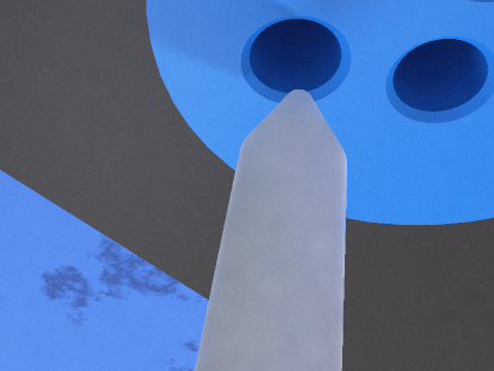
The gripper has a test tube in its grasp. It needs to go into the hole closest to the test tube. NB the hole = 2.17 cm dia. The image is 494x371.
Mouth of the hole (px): [295, 62]
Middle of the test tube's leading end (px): [299, 98]
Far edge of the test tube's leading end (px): [300, 107]
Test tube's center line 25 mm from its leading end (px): [289, 184]
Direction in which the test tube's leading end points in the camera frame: [0.20, -0.61, 0.77]
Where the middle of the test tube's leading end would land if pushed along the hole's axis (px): [296, 62]
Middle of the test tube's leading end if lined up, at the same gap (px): [298, 98]

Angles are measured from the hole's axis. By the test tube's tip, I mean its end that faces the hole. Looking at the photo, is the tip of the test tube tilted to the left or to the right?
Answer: To the right.

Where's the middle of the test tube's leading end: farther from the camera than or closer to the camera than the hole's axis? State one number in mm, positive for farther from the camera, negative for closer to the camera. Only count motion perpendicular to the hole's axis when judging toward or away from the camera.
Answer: 0.1

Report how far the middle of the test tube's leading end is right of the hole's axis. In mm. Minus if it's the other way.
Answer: 0.1

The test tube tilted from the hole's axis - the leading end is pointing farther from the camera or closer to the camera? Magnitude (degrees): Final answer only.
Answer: 1 degree closer

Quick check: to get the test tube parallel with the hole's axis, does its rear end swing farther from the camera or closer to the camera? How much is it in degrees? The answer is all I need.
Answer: 1 degree closer
